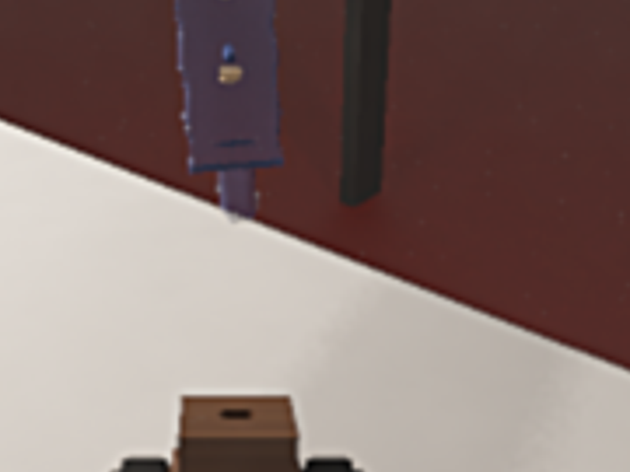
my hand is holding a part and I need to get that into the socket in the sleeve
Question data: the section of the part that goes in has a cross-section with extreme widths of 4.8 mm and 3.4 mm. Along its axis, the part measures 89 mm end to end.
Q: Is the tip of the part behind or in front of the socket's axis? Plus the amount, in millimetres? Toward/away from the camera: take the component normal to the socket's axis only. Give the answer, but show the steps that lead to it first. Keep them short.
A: Tip at x=239, y=220, socket at x=237, y=414
Gap along the axis ≈ 28.2 mm
Pushed straight in, it lands at x=238, y=417
Its miss has a component of 3.9 px toward the viewer
Scale that way ≈ 2.82 px/mm
Offset = 3.9 / 2.82 = 1.4 mm
Final answer: 1.4 mm in front
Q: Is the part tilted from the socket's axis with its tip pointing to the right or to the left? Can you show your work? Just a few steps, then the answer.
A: Tip at x=239, y=220
20 mm back along its center line: x=229, y=66
If it were straight, that would be at x=241, y=64
The difference has a component of 11.9 px to the left
At about 7.98 px/mm, that's 11.9 / 7.98 = 1.5 mm
Its back end leans asin(1.5 / 20) = 4° that way, so its tip points to the right
Final answer: Right
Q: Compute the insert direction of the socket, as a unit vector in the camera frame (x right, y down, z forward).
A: [0.00, 0.97, 0.25]
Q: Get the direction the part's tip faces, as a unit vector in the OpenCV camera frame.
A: [0.08, 0.93, 0.35]
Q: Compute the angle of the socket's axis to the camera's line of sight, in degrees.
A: 67
